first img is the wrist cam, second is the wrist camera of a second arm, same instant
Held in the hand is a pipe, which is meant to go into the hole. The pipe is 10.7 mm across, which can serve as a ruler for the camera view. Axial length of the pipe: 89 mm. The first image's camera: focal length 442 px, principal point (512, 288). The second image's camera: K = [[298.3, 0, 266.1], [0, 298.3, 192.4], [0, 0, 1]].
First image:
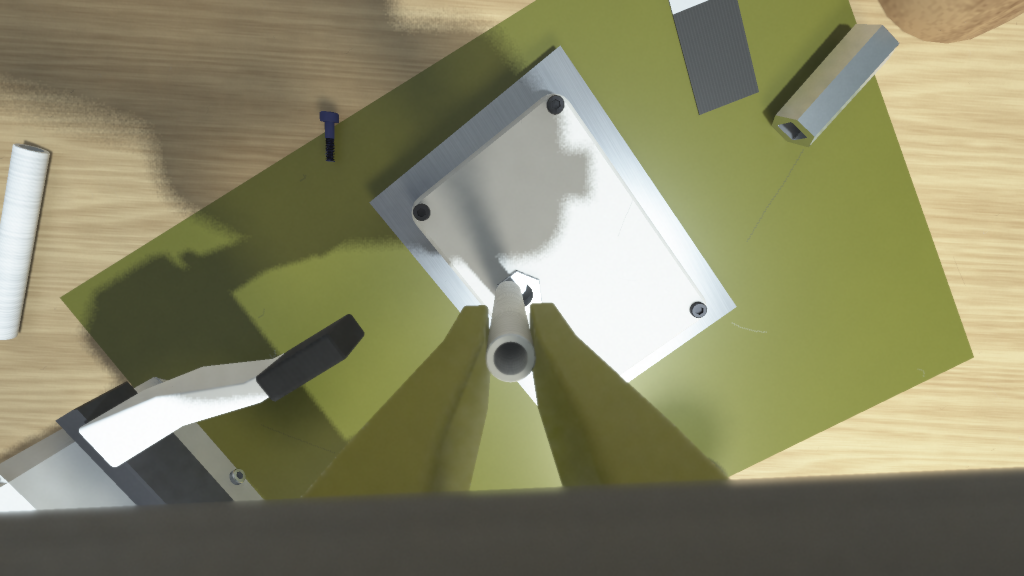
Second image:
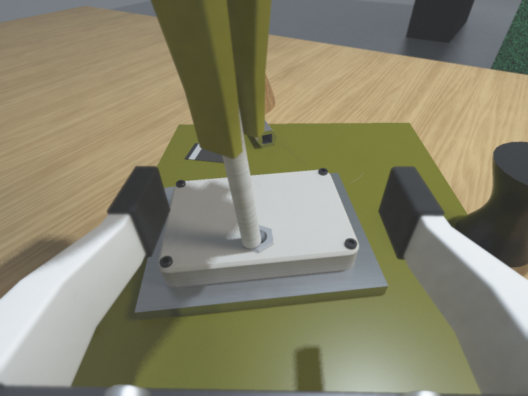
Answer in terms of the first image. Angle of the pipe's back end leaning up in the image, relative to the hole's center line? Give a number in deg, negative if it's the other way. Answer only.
4
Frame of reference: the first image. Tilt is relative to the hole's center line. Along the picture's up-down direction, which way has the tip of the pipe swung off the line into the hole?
Downward
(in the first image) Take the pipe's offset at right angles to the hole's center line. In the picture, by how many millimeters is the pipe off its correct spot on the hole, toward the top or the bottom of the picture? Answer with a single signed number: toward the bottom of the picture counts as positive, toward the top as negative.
-0.8 mm
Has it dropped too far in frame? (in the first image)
No
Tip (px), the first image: (508, 293)
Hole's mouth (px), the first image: (519, 295)
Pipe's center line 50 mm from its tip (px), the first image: (509, 319)
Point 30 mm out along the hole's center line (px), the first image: (522, 315)
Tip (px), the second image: (251, 241)
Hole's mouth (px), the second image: (257, 236)
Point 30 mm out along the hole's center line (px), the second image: (254, 198)
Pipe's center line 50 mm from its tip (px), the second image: (237, 168)
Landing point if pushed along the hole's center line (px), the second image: (251, 241)
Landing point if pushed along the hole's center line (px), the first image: (508, 293)
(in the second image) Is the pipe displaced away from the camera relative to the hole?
No
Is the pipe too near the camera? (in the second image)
Yes
